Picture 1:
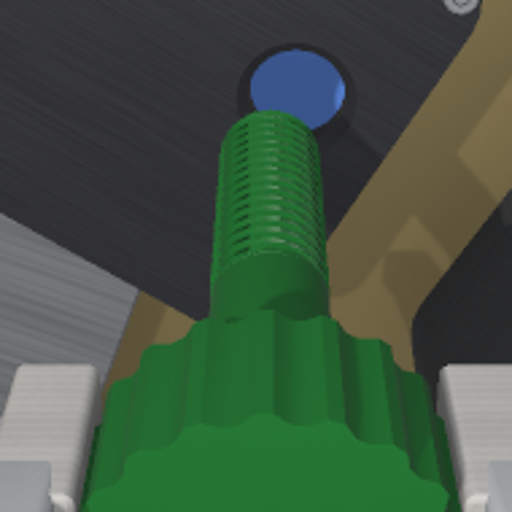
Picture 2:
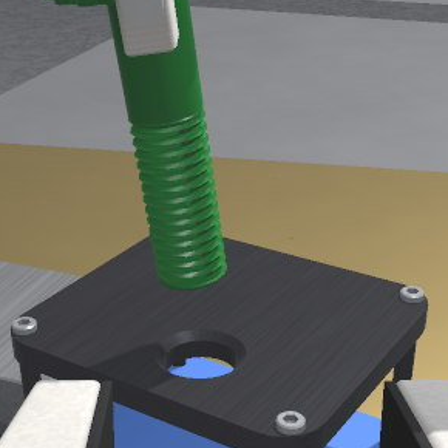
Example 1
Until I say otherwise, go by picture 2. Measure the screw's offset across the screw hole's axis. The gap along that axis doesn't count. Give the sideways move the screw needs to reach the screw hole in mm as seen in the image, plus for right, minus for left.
+1.4 mm

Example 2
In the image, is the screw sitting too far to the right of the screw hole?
No

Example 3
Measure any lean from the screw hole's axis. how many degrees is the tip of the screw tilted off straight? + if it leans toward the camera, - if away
-2°

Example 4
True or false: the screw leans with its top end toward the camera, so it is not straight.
True

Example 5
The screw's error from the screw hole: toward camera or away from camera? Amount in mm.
Away from camera, 3.9 mm.

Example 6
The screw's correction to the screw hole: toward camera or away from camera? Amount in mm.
Toward camera, 3.9 mm.

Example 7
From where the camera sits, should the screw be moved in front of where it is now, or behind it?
in front

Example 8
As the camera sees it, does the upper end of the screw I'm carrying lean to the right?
No

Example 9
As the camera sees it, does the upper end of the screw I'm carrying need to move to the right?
Yes
